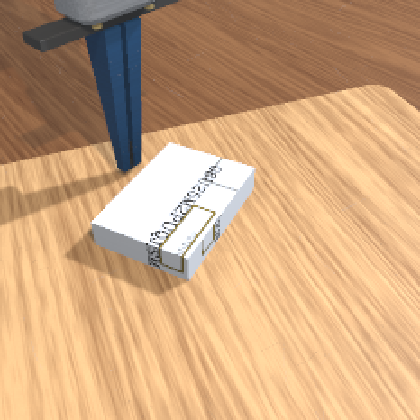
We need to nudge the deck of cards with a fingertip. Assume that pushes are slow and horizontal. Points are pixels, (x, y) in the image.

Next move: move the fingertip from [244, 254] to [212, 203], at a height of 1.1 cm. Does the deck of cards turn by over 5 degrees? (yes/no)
yes
